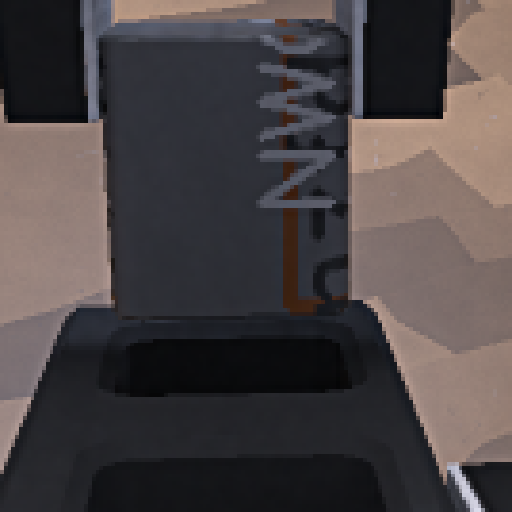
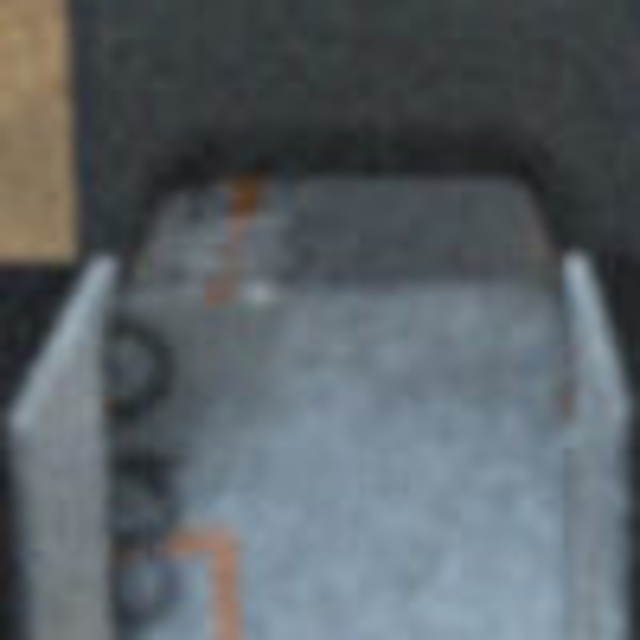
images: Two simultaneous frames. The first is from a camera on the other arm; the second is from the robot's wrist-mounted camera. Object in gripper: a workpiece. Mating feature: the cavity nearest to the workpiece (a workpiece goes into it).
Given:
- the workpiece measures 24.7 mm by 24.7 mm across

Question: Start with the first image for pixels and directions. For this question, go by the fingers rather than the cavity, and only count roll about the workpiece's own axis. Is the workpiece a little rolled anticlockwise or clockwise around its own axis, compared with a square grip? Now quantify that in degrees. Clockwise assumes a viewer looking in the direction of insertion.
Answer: 0°

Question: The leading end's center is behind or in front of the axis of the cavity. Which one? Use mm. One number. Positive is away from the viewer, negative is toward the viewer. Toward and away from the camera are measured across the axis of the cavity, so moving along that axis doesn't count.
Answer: 0.0

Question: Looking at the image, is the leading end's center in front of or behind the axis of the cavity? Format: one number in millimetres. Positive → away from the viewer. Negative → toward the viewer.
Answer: 0.0
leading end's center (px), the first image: x=230, y=291
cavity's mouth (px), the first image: x=232, y=354
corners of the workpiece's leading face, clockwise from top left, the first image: x=130, y=269, x=329, y=265, x=346, y=316, x=115, y=321
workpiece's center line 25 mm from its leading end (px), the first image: x=225, y=56
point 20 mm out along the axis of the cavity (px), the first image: x=228, y=174
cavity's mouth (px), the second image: x=355, y=335
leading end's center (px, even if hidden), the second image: x=353, y=366
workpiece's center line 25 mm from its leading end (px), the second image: x=341, y=497
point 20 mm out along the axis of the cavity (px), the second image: x=347, y=427
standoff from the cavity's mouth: 7.2 mm
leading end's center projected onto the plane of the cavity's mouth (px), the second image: x=355, y=335
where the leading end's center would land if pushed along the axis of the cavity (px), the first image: x=232, y=354
